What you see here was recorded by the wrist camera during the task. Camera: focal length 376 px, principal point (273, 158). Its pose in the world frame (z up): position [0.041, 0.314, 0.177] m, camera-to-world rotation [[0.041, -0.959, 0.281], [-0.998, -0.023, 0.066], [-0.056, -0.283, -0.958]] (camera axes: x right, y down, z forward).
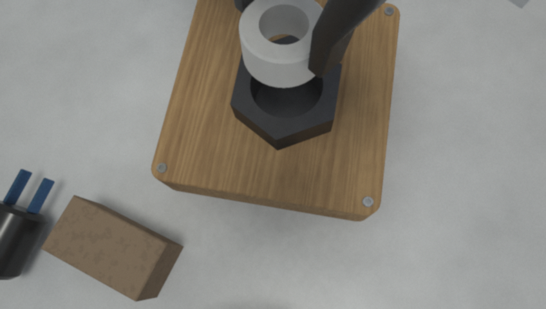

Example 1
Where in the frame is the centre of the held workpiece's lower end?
(283, 52)
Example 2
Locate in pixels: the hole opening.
(286, 84)
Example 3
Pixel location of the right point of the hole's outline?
(323, 81)
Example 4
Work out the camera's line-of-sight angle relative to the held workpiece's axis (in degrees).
37°
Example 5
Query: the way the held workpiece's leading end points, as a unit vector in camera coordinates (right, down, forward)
[0.02, 0.37, 0.93]
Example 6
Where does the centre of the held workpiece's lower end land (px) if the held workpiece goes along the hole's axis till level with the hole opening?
(285, 83)
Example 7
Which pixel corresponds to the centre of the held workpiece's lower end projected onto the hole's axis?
(284, 53)
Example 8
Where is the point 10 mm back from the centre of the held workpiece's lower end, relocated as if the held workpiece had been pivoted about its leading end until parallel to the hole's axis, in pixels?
(282, 35)
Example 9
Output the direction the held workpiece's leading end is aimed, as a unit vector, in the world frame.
[-0.09, 0.03, -1.00]
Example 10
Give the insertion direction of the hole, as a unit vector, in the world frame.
[0.00, 0.00, -1.00]
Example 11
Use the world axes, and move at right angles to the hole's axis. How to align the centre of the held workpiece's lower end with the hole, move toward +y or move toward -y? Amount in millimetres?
-y, 0.4 mm
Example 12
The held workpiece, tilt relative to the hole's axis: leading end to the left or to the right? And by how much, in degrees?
left, 2°
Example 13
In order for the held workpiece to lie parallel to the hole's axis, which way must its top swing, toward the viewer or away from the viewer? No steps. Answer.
toward
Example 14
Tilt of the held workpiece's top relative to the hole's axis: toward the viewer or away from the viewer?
away
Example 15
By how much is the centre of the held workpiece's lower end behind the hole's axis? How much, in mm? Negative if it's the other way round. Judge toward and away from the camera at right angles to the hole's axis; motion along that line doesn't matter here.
0.3
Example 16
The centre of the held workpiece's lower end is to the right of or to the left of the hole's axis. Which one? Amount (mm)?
left, 0.4 mm
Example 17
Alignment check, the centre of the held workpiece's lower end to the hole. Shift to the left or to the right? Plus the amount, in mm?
right, 0.4 mm
